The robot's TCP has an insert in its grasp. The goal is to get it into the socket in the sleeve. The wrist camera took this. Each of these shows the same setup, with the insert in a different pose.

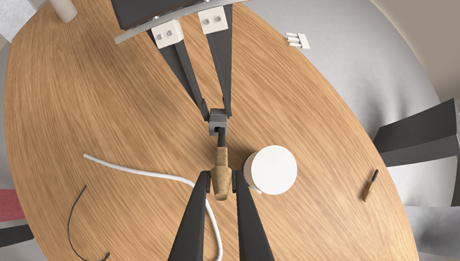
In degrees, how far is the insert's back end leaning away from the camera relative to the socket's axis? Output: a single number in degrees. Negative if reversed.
-2

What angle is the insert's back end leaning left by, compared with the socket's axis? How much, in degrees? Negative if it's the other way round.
0

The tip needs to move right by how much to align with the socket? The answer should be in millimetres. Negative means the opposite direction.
-3.5

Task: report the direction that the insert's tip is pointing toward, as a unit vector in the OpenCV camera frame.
[-0.03, -0.60, 0.80]

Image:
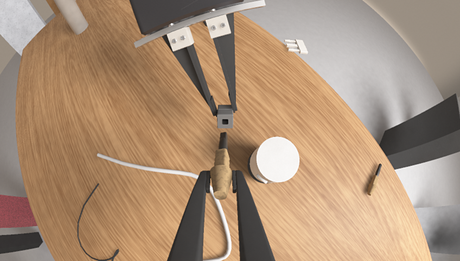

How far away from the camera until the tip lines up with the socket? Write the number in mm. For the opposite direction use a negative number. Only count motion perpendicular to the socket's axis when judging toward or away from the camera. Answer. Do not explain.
-1.1

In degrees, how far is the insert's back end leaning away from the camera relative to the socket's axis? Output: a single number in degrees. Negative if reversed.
-3

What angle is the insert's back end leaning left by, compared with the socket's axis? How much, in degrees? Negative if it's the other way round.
1

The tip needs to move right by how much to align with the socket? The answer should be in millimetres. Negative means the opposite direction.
0.8

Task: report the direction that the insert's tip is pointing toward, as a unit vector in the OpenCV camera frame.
[0.01, -0.51, 0.86]
